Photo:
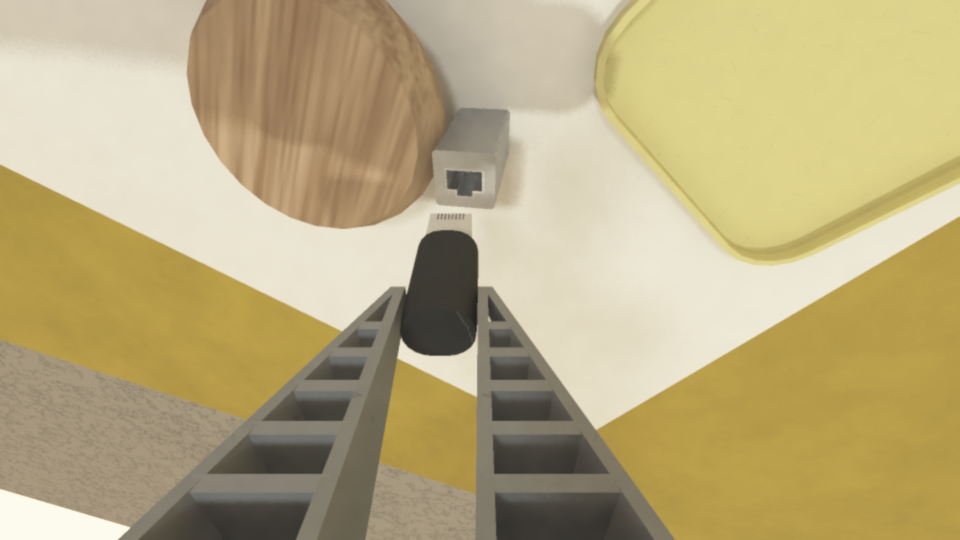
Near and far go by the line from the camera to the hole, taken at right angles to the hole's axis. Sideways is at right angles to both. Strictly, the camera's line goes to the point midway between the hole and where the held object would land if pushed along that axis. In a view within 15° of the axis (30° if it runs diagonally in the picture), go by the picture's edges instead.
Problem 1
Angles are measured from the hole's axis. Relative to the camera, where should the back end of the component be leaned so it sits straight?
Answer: Away from the camera
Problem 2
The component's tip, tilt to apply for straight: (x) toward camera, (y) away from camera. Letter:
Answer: x
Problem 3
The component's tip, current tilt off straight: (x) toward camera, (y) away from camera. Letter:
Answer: y
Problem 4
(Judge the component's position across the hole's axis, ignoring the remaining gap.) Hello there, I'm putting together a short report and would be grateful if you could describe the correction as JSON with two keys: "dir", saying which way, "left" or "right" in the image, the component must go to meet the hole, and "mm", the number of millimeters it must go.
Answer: {"dir": "left", "mm": 1.4}
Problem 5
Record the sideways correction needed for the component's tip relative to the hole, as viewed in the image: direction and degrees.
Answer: Right, 7°
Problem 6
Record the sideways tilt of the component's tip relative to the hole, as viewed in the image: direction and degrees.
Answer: Left, 7°
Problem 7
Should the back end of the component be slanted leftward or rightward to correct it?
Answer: It should be slanted leftward.
